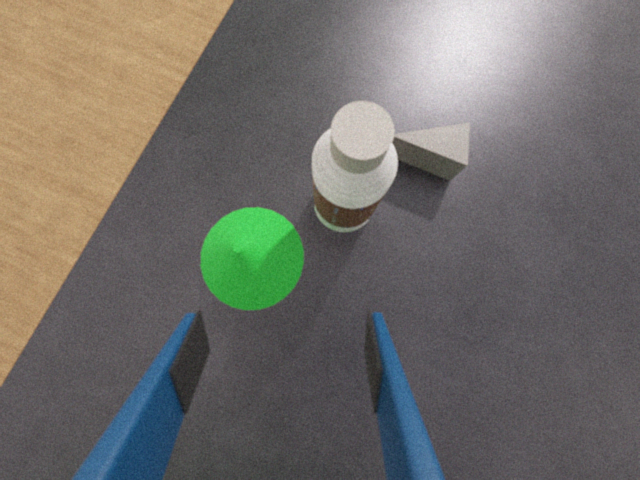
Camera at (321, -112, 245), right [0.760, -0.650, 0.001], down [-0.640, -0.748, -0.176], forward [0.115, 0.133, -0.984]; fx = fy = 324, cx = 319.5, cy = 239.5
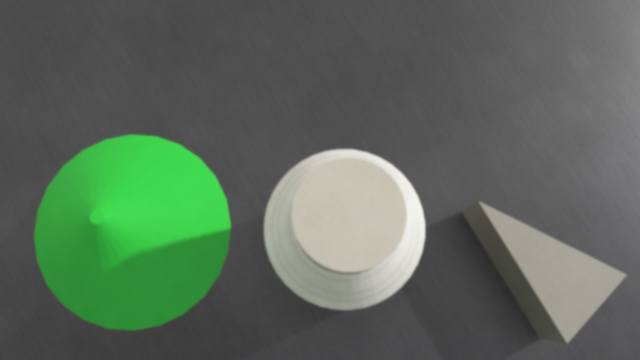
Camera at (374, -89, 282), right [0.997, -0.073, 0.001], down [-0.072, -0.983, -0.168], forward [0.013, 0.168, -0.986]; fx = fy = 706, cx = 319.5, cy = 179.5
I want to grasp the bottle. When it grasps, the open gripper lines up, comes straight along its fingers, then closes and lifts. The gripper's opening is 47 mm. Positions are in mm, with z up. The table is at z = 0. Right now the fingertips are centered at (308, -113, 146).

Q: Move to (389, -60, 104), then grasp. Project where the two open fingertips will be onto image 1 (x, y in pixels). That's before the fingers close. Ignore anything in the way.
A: (306, 118) and (405, 118)

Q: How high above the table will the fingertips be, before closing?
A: 104 mm

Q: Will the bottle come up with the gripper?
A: Yes

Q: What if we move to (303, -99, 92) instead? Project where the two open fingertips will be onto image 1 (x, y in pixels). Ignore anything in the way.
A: (220, 301) and (321, 300)

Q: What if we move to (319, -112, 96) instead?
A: (263, 301) and (367, 301)

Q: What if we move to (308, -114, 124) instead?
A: (229, 328) and (360, 327)

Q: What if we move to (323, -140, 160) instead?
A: (302, 379) and (493, 379)
